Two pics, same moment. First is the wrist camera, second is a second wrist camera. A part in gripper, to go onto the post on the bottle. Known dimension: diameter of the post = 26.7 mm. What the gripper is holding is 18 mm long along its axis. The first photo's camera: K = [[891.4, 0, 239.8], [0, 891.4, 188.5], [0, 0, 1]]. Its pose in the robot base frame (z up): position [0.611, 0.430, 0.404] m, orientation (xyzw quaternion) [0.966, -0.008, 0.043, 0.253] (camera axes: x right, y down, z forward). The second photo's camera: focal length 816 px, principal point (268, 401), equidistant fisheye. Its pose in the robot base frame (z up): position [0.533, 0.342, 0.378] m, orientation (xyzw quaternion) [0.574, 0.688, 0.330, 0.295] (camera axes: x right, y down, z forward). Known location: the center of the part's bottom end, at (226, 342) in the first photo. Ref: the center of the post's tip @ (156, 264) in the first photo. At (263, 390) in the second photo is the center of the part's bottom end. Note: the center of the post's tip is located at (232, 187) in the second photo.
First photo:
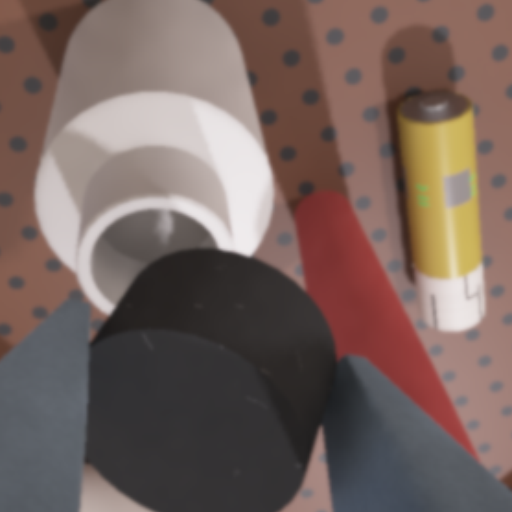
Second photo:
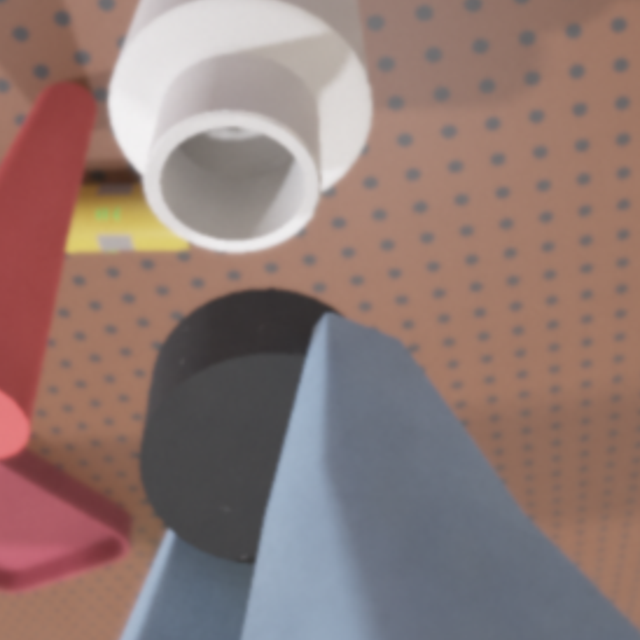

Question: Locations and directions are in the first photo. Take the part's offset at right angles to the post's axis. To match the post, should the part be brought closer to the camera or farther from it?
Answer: Farther

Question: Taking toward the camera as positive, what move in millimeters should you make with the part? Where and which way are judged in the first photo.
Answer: -7 mm

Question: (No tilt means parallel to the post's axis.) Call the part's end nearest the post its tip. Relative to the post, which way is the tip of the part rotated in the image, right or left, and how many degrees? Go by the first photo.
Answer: Right, 21 degrees

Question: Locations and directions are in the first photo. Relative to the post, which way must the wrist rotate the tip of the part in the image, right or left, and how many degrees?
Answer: Left, 21 degrees

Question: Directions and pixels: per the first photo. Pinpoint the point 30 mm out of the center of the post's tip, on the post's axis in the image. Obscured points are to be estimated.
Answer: (157, 387)

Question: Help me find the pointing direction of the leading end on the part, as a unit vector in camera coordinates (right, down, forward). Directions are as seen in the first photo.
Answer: [0.28, -0.46, 0.84]

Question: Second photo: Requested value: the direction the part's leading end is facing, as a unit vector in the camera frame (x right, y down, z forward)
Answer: [-0.04, -0.53, 0.85]

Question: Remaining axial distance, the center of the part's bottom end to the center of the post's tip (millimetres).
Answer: 30 mm

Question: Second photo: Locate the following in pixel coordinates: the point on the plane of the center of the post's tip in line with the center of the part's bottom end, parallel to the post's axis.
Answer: (269, 240)

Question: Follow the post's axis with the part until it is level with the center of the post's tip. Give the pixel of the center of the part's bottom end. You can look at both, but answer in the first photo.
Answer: (212, 225)
